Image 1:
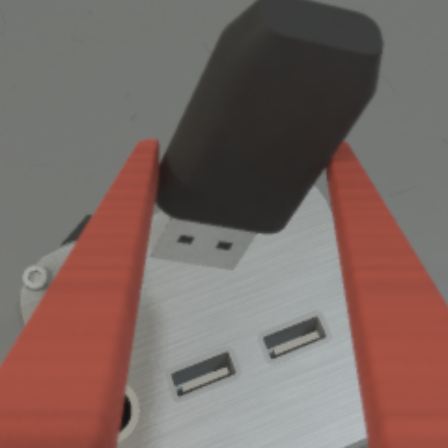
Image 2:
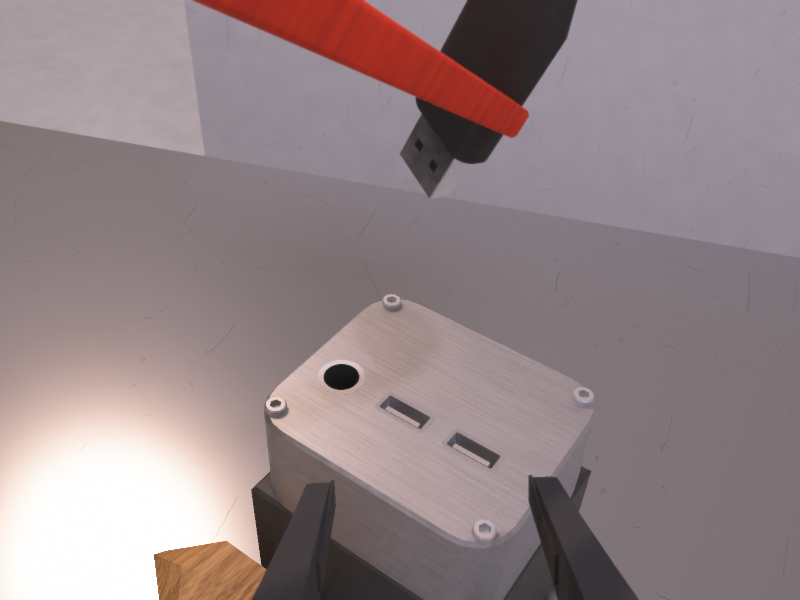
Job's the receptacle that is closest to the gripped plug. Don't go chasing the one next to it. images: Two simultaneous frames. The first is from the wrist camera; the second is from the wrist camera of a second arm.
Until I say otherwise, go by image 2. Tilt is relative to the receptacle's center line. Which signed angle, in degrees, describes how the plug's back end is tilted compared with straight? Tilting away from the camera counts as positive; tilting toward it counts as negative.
-8°
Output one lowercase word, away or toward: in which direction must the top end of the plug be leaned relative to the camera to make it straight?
away
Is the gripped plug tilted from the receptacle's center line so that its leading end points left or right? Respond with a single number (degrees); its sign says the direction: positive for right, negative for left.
-21
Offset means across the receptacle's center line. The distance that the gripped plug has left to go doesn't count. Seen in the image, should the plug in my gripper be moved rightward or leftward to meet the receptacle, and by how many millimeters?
Leftward, 1 mm
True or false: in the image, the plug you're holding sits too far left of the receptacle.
False
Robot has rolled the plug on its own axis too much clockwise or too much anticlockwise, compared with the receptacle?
clockwise
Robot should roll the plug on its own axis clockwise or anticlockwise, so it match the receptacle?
anticlockwise
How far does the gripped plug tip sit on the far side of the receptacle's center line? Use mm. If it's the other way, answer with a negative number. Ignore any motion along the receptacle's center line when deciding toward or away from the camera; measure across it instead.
1
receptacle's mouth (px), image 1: (203, 373)
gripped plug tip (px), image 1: (192, 250)
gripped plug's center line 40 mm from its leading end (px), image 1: (303, 56)
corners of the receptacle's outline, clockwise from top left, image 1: (170, 373), (228, 351), (236, 373), (178, 397)
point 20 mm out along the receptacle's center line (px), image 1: (201, 347)
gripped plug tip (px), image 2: (422, 175)
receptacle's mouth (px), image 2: (404, 412)
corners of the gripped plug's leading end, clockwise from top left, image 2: (398, 153), (416, 151), (447, 197), (429, 200)
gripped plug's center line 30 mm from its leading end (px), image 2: (497, 49)
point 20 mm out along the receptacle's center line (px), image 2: (408, 353)
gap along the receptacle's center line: 67 mm
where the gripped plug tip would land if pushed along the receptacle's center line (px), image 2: (407, 409)
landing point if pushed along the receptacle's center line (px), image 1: (202, 368)
